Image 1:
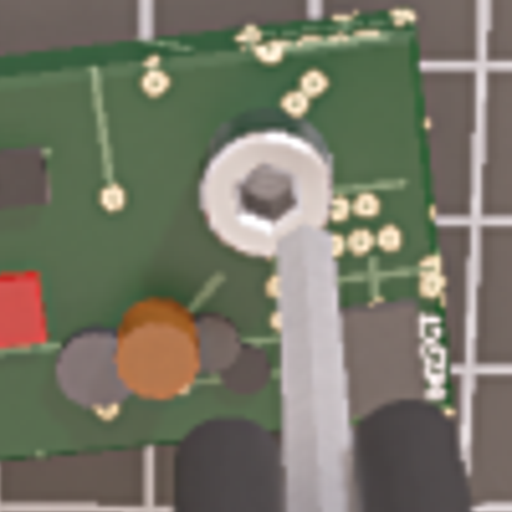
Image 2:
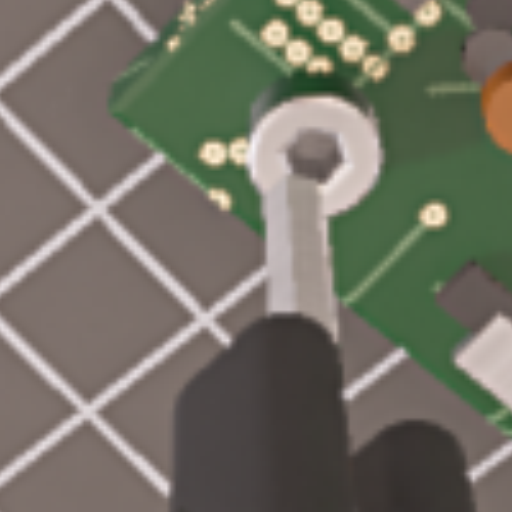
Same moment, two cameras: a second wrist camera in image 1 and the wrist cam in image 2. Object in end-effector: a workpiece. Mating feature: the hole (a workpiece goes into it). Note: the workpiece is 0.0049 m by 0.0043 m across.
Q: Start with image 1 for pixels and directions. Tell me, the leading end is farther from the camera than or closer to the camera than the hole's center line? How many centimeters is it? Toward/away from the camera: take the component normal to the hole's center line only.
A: 0.0 cm

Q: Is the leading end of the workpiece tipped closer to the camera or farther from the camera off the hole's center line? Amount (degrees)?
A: 0°
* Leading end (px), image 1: [305, 250]
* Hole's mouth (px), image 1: [268, 198]
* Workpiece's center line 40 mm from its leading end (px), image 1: [321, 488]
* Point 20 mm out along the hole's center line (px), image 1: [272, 294]
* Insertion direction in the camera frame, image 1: [0.03, -0.31, 0.95]
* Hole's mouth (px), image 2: [315, 160]
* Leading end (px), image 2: [294, 199]
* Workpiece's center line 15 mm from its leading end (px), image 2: [300, 282]
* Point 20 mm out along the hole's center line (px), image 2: [325, 260]
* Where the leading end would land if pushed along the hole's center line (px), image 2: [289, 140]
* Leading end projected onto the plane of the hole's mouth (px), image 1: [300, 193]

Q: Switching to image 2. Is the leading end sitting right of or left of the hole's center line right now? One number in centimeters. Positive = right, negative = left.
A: -0.2

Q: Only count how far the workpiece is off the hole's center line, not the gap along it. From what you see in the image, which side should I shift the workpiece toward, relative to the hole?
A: The right
